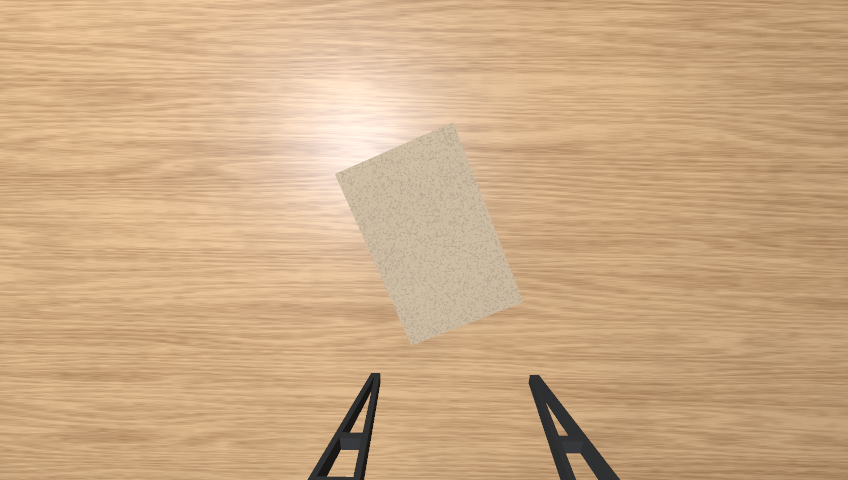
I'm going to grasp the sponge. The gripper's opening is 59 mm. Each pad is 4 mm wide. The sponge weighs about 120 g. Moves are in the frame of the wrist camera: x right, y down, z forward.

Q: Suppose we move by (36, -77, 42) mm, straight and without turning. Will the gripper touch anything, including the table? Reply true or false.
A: true
